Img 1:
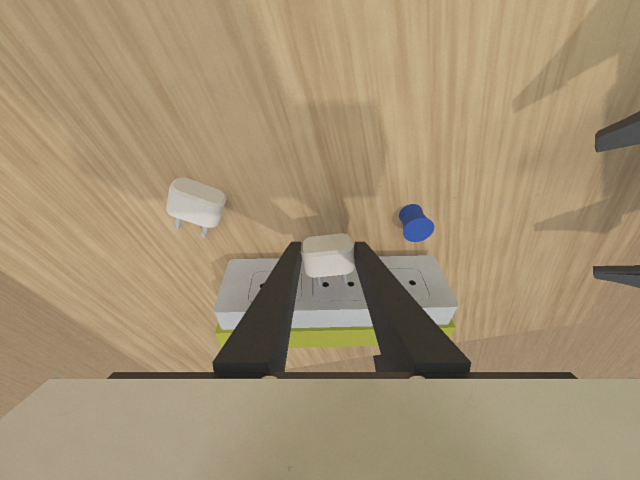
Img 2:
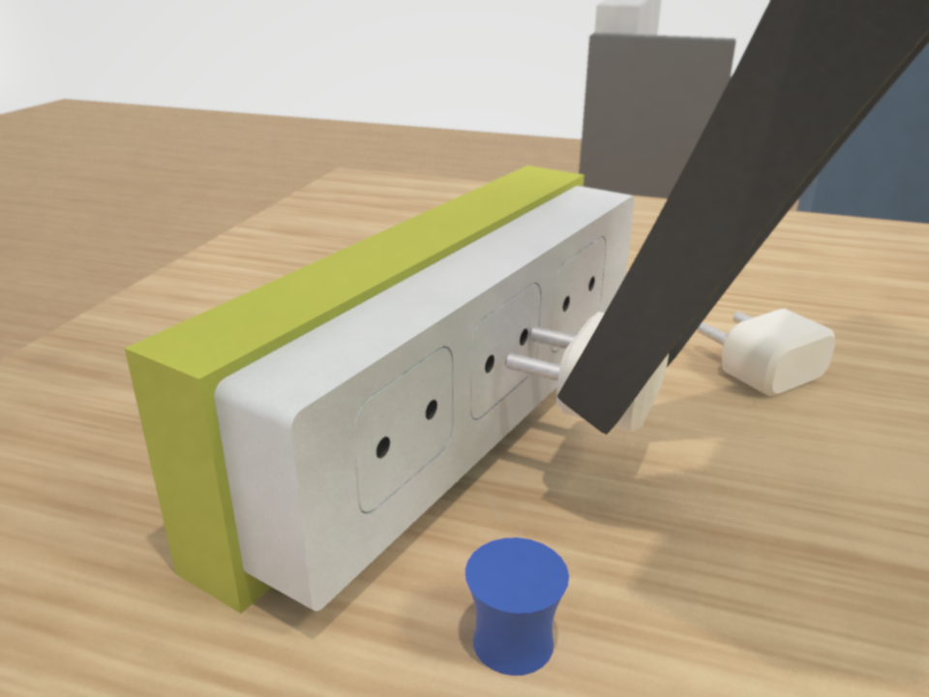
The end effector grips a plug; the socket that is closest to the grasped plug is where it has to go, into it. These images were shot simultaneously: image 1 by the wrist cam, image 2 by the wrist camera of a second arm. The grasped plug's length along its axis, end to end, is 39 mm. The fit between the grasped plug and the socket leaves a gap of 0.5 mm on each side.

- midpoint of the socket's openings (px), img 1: [338, 284]
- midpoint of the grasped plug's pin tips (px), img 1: [332, 282]
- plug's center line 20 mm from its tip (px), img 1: [329, 263]
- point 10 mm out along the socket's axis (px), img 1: [338, 275]
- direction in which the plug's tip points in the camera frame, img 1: [0.14, 0.77, 0.62]
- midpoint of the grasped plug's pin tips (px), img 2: [520, 346]
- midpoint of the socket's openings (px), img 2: [507, 350]
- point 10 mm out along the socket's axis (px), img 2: [538, 359]
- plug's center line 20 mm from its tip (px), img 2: [588, 362]
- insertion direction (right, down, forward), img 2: [-0.84, -0.26, 0.48]
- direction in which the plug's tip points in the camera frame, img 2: [-0.91, -0.22, 0.35]
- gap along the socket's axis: 1.7 mm
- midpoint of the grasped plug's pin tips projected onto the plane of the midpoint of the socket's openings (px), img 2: [514, 344]
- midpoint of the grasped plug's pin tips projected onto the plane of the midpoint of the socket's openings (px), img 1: [332, 284]

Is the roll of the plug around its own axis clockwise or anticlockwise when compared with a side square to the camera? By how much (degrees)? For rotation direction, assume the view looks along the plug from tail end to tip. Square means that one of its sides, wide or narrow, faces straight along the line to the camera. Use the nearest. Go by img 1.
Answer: 5 deg clockwise

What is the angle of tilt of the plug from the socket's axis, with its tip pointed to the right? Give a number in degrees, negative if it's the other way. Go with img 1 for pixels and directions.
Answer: 8

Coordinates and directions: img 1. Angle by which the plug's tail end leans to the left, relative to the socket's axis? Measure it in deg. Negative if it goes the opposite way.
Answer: 8

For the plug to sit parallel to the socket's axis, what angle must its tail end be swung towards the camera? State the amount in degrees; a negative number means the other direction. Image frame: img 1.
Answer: 1

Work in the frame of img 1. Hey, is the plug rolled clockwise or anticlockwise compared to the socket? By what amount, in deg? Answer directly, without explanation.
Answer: 2 deg clockwise
